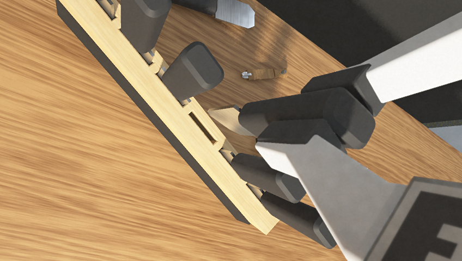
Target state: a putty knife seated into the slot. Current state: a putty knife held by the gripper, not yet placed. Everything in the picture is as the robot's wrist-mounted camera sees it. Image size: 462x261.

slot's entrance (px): (203, 127)
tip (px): (220, 122)
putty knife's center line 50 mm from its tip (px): (257, 121)
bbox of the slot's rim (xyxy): [188, 110, 217, 144]
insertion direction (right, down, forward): [-0.38, -0.02, 0.92]
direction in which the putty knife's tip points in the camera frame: [-0.40, -0.02, 0.92]
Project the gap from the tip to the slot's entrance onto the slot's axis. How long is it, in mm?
Hard to tell at this size: probably 6 to 26 mm. A closer look would settle it.
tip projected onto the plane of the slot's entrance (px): (210, 122)
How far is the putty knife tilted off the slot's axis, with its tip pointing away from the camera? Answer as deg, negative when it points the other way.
-1
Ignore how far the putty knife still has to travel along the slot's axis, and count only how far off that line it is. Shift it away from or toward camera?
Toward
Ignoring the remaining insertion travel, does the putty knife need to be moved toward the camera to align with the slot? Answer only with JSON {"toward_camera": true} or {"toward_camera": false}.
{"toward_camera": true}
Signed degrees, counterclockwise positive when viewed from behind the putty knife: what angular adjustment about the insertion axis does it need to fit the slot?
-17
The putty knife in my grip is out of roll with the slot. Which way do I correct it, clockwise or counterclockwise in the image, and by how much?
Clockwise, by 17°.
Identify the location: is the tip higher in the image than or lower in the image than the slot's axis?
higher
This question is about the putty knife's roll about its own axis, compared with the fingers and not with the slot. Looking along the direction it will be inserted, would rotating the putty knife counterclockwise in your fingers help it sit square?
No
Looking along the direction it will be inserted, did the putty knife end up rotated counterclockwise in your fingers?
Yes
